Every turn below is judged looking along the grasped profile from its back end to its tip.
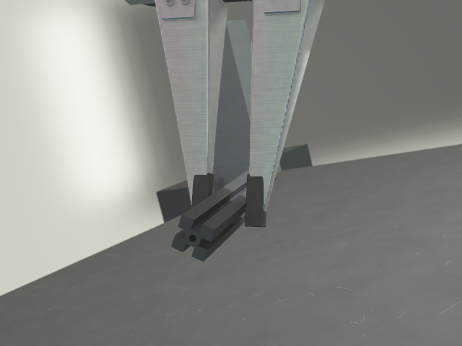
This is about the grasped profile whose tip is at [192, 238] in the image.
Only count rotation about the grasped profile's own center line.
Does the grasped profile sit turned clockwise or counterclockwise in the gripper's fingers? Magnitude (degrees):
22° counterclockwise
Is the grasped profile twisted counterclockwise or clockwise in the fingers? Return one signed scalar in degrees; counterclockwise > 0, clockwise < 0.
22
